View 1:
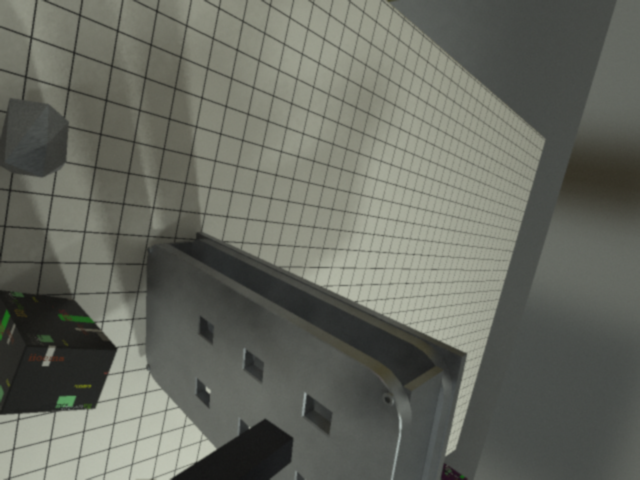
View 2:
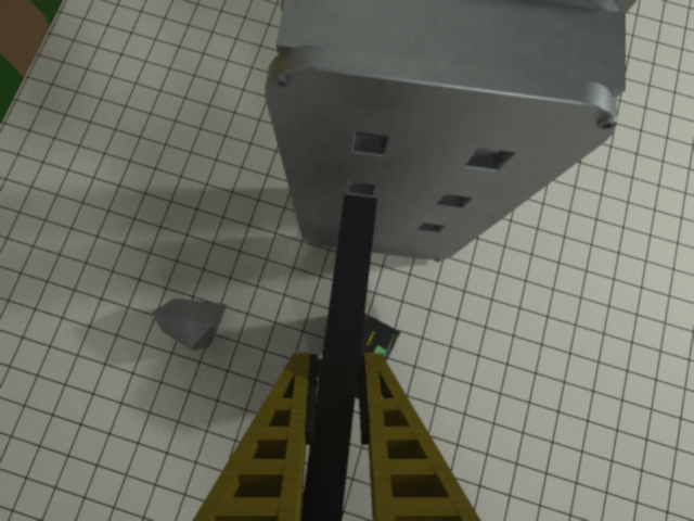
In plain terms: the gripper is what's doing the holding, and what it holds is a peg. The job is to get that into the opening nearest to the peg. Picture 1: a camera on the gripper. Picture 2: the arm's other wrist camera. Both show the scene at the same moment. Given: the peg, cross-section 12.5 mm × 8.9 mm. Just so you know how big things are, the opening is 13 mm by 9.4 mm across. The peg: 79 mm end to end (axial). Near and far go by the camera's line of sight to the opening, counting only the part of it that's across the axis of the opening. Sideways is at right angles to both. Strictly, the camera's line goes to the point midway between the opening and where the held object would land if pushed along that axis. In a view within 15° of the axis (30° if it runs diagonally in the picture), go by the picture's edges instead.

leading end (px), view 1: (279, 438)
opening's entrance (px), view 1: (316, 414)
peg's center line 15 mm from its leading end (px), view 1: (244, 463)
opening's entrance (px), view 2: (370, 145)
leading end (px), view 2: (359, 204)
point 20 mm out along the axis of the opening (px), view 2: (361, 210)
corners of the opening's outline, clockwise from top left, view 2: (355, 132), (389, 136), (383, 156), (353, 152)
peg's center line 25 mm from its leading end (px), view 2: (348, 291)
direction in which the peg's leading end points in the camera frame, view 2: [0.13, -0.94, 0.30]
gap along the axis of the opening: 19.1 mm
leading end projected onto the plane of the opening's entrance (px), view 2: (367, 141)
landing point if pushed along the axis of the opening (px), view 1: (320, 415)

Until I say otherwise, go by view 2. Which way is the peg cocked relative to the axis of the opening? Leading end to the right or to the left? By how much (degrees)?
0°

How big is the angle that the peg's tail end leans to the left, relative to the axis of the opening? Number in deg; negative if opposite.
0

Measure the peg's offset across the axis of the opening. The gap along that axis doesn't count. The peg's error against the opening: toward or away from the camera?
Toward

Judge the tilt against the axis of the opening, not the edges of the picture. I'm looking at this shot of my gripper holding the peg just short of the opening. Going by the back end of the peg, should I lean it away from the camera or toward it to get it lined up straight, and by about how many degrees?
Away from the camera, 6°

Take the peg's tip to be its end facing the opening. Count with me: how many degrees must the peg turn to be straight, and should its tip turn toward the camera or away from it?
6 degrees, toward the camera.

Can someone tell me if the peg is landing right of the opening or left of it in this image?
It's landing left of it.

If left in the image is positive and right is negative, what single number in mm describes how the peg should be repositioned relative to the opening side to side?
-0.9 mm

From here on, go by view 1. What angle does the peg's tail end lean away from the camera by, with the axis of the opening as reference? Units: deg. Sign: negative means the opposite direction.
-4

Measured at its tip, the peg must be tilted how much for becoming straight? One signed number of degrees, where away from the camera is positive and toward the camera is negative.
-4°
